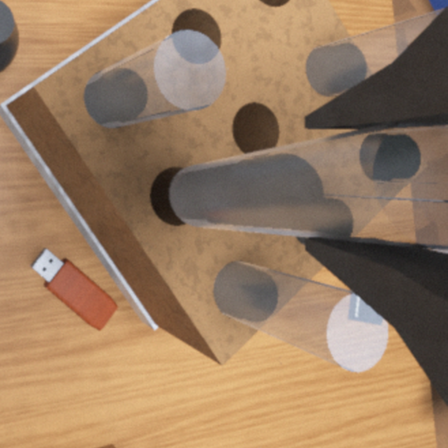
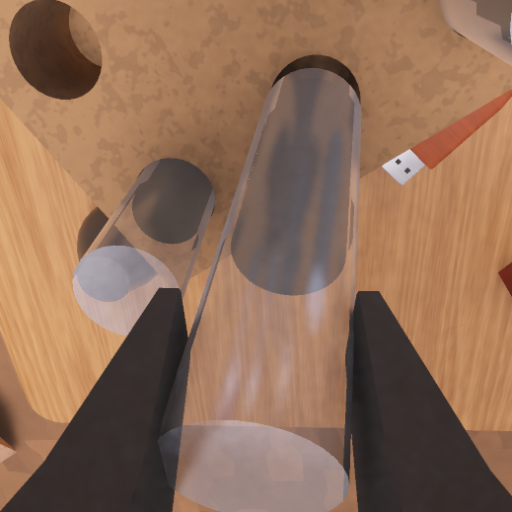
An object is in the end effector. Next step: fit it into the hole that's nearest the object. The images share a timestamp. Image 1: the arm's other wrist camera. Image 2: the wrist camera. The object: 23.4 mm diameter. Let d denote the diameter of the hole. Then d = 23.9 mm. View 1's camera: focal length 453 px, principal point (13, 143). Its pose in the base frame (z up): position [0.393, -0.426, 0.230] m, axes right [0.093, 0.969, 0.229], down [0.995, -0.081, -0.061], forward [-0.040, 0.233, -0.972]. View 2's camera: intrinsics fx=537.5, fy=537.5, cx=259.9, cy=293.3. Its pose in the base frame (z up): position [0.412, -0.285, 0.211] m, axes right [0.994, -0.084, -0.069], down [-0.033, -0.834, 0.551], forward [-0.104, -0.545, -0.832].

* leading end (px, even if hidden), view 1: (198, 195)
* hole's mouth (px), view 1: (176, 196)
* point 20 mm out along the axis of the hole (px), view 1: (208, 199)
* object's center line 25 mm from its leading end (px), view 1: (233, 193)
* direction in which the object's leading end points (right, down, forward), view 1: [-0.04, 0.14, 0.99]
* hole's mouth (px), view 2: (314, 104)
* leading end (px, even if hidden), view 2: (311, 115)
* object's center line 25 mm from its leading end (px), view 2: (302, 170)
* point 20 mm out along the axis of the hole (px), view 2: (315, 126)
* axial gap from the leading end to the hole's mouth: 13.4 mm
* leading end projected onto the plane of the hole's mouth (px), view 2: (311, 101)
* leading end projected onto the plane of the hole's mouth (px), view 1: (178, 194)
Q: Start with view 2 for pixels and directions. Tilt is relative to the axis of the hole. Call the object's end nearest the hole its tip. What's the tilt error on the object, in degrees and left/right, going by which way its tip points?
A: 5° right
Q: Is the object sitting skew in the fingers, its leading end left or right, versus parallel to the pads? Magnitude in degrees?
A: 7° right
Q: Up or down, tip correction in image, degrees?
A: Down 11°
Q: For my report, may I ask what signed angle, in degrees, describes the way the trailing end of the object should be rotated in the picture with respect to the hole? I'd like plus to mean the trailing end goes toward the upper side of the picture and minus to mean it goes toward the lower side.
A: +11°
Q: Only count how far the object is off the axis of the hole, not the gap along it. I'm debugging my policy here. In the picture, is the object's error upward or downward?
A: Upward
